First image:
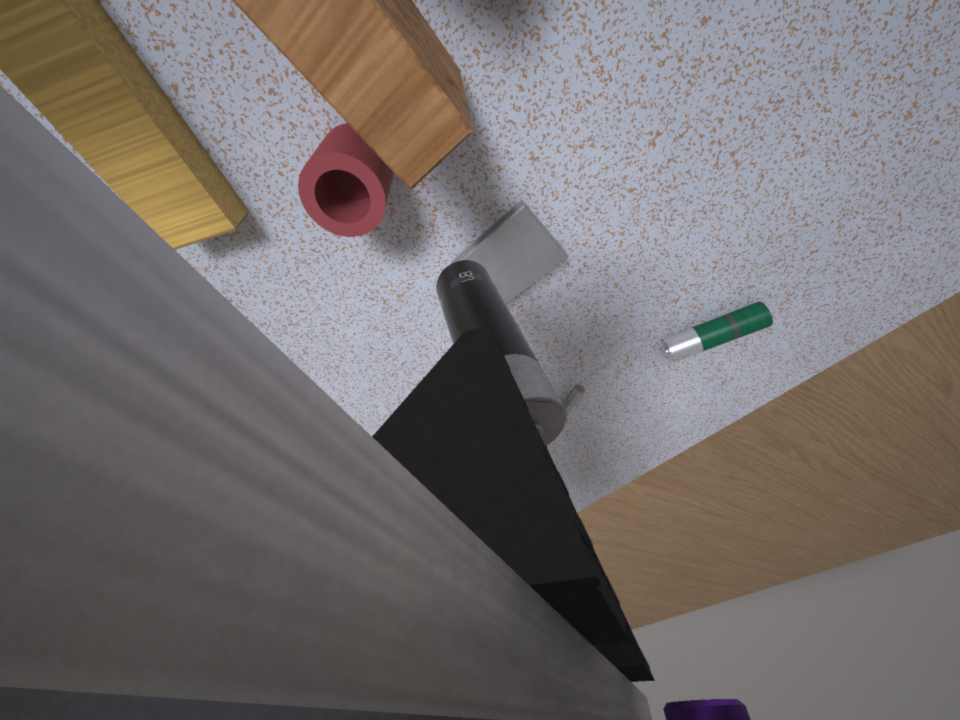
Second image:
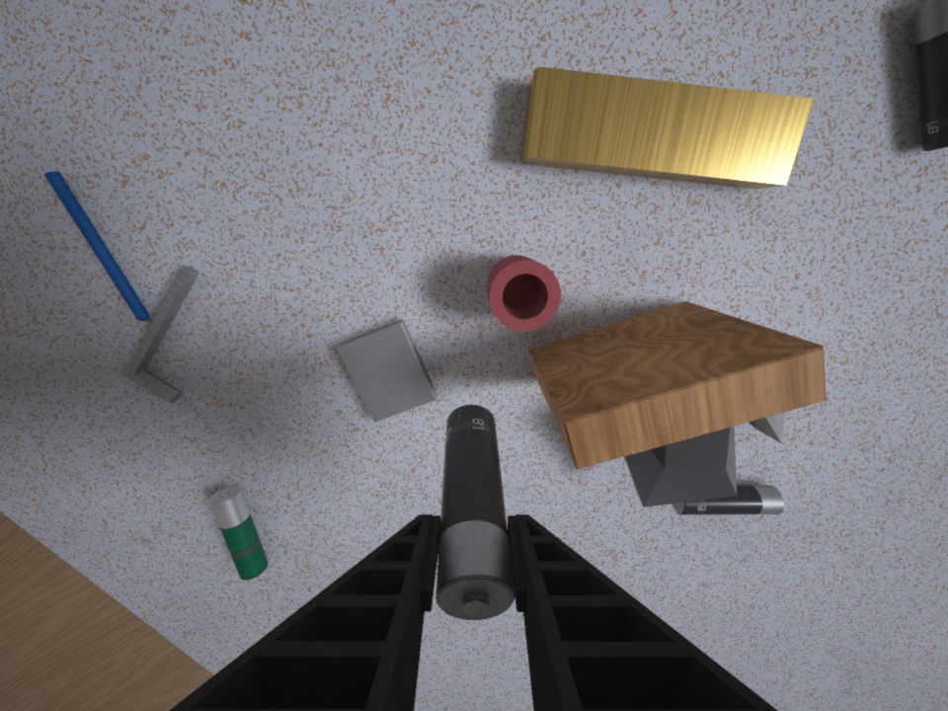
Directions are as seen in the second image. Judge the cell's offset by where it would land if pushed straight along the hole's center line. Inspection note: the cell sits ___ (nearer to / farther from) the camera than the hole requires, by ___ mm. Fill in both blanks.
Farther from, 25.0 mm
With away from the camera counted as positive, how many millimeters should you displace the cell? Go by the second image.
-25.0 mm
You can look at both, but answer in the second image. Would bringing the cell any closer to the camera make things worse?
No
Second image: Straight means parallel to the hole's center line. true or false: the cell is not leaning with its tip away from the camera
true
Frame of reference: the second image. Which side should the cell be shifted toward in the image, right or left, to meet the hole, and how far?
Right, 26.8 mm
